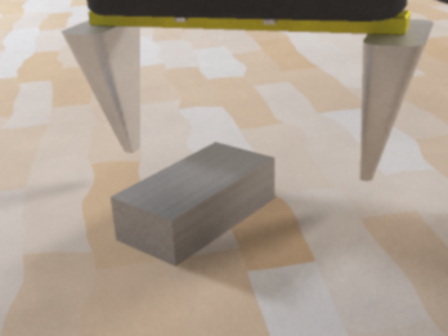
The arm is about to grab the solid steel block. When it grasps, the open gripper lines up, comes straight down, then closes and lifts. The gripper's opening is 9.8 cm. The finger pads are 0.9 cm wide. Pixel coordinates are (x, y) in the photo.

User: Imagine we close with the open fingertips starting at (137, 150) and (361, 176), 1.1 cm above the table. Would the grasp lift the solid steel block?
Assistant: No.
